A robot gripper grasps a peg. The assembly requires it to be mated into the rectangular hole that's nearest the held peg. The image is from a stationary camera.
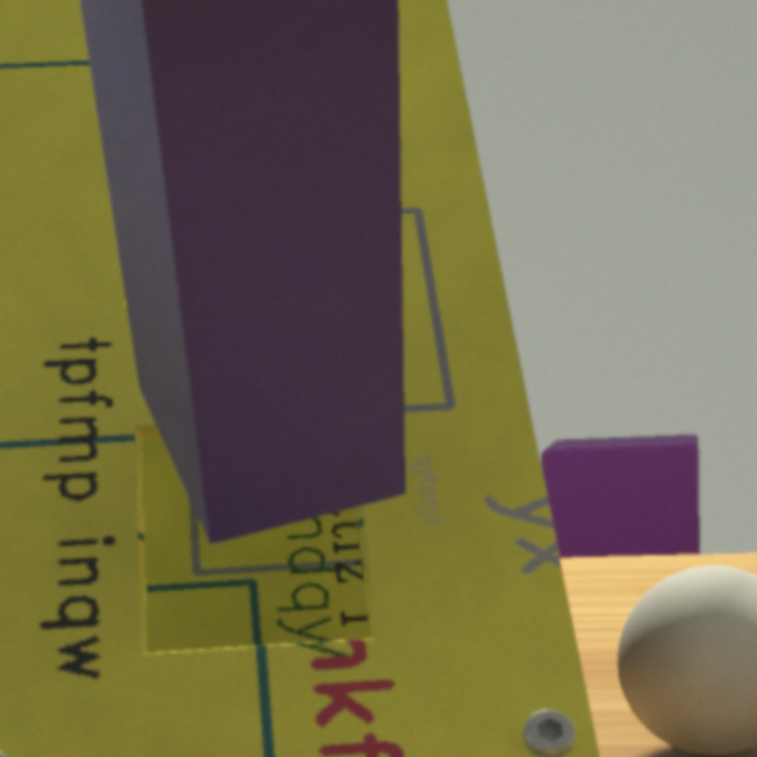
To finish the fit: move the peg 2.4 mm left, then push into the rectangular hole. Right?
Not yet. Swing the peg's tail end 2° right and 11° to the near side, pivoting on its tip. Twist it 14° clockwise, as seen from its tail end. Then make that move, and slide it straight in.
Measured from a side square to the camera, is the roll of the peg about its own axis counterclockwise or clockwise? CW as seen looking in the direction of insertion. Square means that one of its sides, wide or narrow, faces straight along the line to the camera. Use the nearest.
counterclockwise
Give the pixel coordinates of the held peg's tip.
(267, 446)
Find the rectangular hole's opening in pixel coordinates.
(251, 527)
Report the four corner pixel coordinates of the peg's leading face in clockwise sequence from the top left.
(152, 399), (311, 361), (392, 498), (218, 542)
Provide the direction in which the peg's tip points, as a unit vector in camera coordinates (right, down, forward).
[0.03, 0.70, 0.71]
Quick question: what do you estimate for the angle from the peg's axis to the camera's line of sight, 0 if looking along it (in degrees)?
52°
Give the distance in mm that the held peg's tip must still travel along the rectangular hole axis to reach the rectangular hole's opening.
14.9 mm
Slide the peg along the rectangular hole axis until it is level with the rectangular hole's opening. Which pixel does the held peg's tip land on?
(270, 526)
